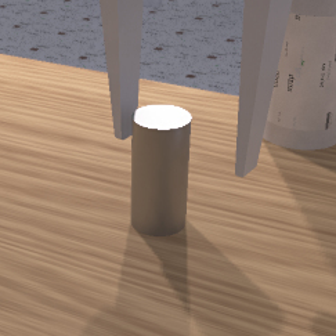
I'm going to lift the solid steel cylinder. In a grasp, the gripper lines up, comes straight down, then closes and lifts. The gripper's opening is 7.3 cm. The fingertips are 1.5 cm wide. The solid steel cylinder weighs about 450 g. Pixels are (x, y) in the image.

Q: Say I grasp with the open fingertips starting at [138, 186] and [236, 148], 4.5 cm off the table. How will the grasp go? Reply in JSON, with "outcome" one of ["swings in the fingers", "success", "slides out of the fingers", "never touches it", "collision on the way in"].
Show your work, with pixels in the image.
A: Way in: clear.
The fingers overlap it by 2.3 cm from their tips.
They meet a corner or a slope.
That's too steep for friction to hold.
Answer: {"outcome": "slides out of the fingers"}
